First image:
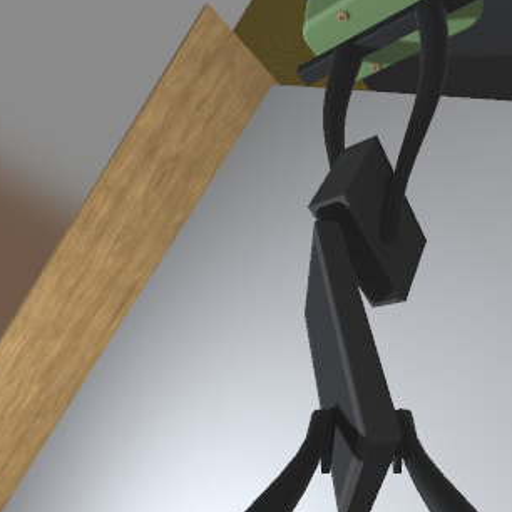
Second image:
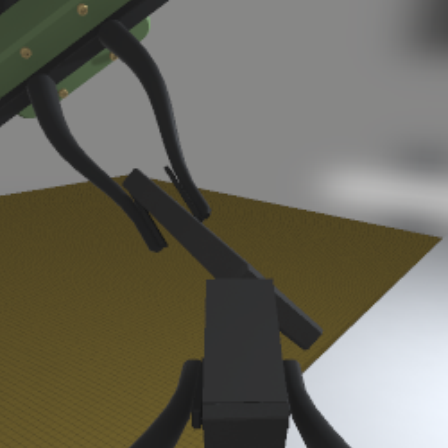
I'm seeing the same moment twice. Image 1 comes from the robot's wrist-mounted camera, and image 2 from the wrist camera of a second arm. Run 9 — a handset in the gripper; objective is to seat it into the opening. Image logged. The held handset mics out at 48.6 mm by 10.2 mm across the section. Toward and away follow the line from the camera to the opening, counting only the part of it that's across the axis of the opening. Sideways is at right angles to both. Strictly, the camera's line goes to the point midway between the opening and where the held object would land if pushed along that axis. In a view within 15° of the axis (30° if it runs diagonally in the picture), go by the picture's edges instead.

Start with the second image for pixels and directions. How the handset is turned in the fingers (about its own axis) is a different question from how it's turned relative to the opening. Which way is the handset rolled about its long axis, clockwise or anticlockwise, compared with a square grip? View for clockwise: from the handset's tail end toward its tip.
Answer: clockwise
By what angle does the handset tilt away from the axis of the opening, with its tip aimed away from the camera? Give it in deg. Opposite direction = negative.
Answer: -7
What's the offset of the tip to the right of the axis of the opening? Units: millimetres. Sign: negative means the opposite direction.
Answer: 14
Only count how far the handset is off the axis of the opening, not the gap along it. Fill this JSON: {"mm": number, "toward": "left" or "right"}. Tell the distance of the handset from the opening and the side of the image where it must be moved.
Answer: {"mm": 14, "toward": "left"}
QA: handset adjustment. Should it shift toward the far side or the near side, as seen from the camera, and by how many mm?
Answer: Far side, 4 mm
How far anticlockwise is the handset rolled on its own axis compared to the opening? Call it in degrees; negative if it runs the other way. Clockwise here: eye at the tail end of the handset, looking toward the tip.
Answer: -40
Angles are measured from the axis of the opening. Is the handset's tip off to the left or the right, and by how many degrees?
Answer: The right, 27°
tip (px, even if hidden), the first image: (320, 271)
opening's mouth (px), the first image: (359, 257)
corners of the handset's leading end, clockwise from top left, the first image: (317, 221), (335, 223), (322, 312), (306, 312)
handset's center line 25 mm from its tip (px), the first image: (328, 309)
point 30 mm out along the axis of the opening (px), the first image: (337, 306)
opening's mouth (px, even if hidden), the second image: (238, 347)
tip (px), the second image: (281, 313)
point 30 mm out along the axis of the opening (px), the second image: (236, 285)
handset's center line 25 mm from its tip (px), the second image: (244, 279)
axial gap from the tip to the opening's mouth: 10 mm
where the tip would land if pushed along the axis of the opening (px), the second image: (284, 335)
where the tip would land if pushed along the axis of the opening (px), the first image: (328, 256)
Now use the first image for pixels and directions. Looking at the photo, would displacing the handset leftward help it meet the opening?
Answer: No
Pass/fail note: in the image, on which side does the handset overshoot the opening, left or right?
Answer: Left
